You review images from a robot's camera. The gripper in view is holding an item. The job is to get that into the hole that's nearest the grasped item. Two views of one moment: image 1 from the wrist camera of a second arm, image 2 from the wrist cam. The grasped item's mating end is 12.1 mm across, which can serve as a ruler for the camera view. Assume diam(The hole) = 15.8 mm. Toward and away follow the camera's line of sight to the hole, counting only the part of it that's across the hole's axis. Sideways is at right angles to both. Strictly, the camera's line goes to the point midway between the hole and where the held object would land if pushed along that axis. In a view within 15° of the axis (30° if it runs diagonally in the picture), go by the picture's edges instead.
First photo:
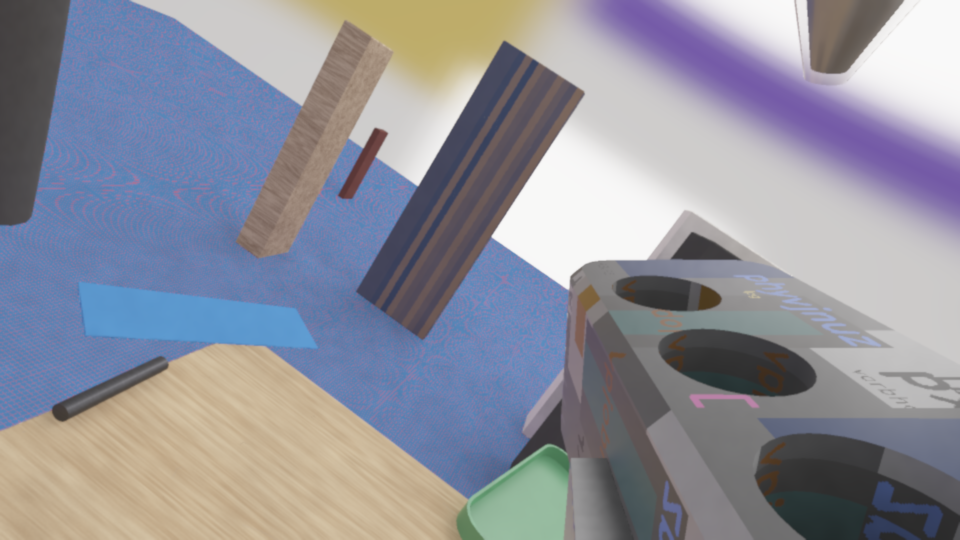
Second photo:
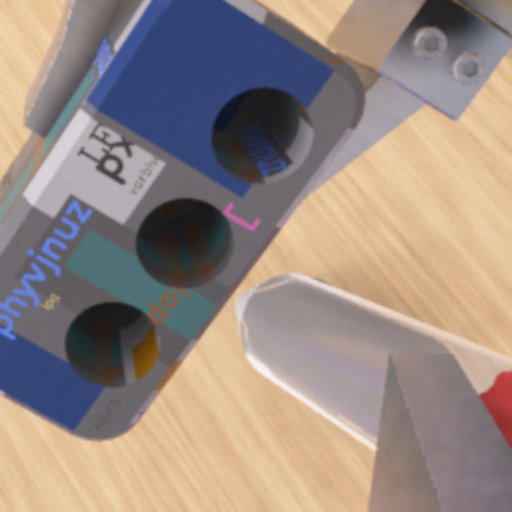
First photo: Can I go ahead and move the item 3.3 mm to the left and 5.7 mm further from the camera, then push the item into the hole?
No. Swing the item's back end 7 degrees to the left and 20 degrees further from the camera, pivoting on its leading end. Then make that move, and guide it straight in.
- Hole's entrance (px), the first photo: (732, 358)
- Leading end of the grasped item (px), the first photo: (825, 79)
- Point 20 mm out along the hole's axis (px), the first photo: (764, 176)
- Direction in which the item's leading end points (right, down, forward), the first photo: [0.07, 0.78, 0.62]
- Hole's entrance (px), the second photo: (184, 243)
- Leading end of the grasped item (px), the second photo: (246, 304)
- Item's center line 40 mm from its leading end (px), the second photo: (472, 424)
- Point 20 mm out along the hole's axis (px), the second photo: (205, 308)
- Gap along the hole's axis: 28.7 mm
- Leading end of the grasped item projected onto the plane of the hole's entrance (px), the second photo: (208, 211)
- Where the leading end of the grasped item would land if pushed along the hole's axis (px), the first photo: (763, 389)
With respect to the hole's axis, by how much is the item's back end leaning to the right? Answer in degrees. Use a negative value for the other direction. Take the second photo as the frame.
+19
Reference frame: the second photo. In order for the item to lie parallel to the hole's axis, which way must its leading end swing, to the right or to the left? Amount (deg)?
Right, 19 degrees
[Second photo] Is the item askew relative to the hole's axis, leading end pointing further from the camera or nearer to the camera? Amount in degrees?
Further, 10 degrees
